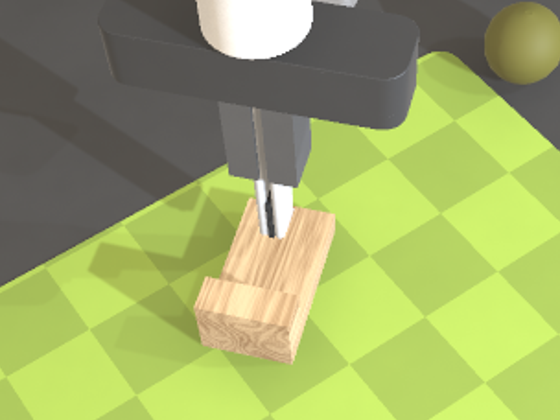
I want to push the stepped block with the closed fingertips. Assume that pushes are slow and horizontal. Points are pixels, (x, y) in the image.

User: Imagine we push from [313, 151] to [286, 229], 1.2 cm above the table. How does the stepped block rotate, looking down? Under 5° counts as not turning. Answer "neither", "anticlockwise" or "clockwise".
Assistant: neither
